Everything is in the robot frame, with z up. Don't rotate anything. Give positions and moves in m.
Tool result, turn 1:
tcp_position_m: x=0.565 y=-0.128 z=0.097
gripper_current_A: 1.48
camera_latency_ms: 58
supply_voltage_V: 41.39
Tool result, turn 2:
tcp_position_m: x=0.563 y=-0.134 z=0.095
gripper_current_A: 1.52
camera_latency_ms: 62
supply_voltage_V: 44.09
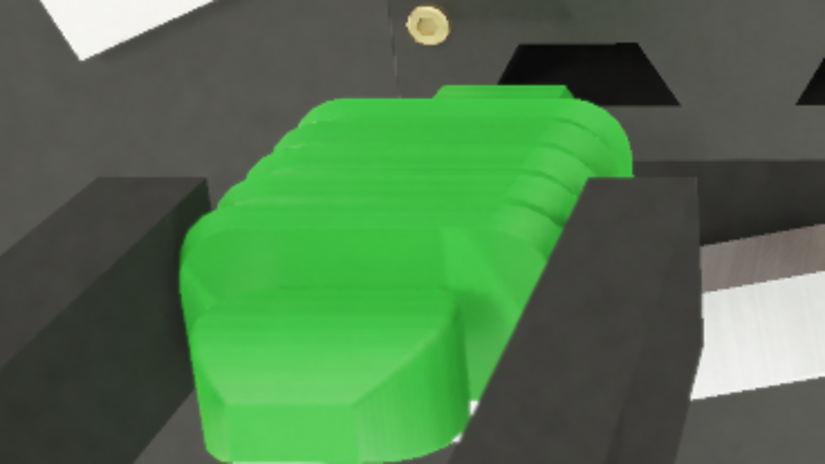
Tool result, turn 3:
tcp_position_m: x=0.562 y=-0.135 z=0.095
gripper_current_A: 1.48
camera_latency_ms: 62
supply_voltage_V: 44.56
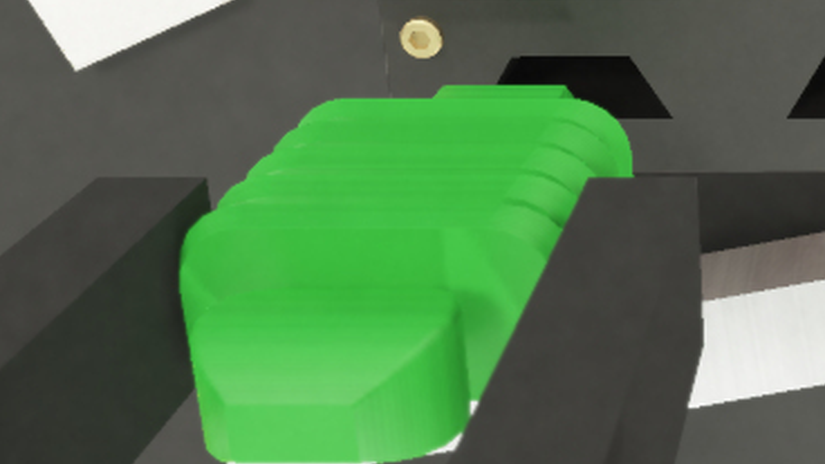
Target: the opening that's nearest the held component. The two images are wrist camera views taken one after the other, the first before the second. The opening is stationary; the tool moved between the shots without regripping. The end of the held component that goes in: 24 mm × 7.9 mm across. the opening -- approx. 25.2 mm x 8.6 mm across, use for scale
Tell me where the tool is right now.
x=0.562 y=-0.135 z=0.095

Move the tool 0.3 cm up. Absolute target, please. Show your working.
Now at x=0.562 y=-0.135 z=0.095
Move by x=0.000 y=0.000 z=0.003
x: 0.562 + 0.000 = 0.562
y: -0.135 + 0.000 = -0.135
z: 0.095 + 0.003 = 0.098
Final answer: x=0.562 y=-0.135 z=0.098
